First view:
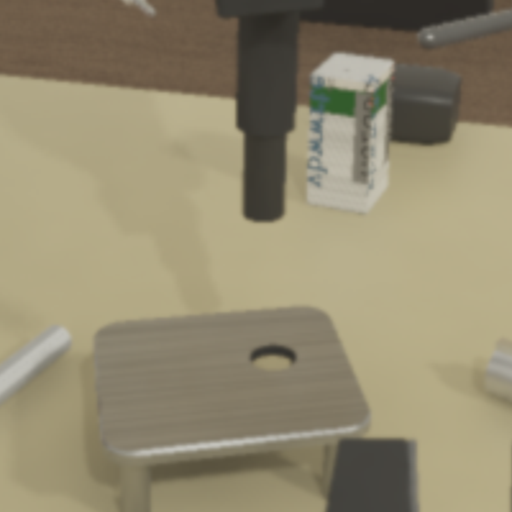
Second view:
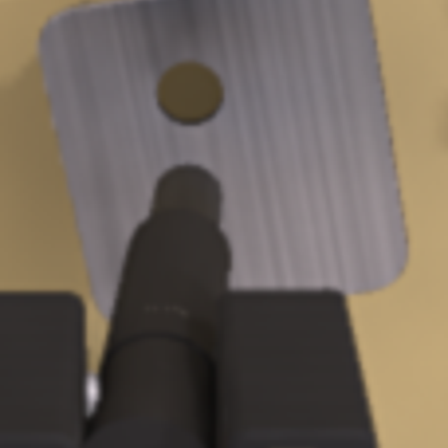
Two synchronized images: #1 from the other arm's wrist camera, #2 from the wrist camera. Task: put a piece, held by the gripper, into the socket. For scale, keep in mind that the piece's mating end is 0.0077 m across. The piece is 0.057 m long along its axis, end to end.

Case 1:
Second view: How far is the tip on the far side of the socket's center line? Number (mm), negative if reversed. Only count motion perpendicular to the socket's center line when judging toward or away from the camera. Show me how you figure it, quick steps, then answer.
The second view: tip at (188, 195), socket at (189, 93)
The first view: tip at (263, 214), socket at (273, 357)
Let g be the gap along the axis, d the offset away from the second view's camera, and s the offset to the right in the second view
s ≈ 0.4 mm
In the second view it looks 11.2 mm out along the axis: 0.31 g + 0.95 d = 11.2
In the first view it looks 24.3 mm out along the axis: 0.86 g + 0.02 d - 0.52 s = 24.3
Solving: g = 28.4 mm, d = 2.5 mm
Final answer: 2.5
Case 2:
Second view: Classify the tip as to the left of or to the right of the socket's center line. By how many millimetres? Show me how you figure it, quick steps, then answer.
Tip at (188, 195), socket at (189, 93)
Gap along the axis ≈ 28.5 mm
Pushed straight in, it lands at (191, 112)
Its miss has a component of 2.8 px to the right
Scale that way ≈ 7.81 px/mm
Offset = 2.8 / 7.81 = 0.4 mm
Final answer: 0.4 mm right
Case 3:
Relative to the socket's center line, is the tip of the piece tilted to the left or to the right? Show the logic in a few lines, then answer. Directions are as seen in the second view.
Tip at (188, 195)
50 mm back along its center line: (151, 433)
If it were straight, that would be at (179, 434)
The difference has a component of 27.6 px to the left
At about 12.78 px/mm, that's 27.6 / 12.78 = 2.2 mm
Its back end leans asin(2.2 / 50) = 3° that way, so its tip points to the right
Final answer: right
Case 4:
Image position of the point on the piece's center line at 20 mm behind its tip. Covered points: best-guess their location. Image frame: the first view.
(266, 107)
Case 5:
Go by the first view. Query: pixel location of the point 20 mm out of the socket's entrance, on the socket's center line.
(276, 258)
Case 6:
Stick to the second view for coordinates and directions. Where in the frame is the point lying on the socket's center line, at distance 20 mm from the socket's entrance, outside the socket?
(187, 147)
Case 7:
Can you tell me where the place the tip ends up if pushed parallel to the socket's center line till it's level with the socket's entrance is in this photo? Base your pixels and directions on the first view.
(259, 357)
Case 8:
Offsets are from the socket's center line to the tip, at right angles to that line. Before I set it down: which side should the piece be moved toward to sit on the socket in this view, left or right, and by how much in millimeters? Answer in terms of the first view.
Right, 2.5 millimeters
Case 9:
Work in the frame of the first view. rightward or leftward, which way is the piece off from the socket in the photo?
leftward
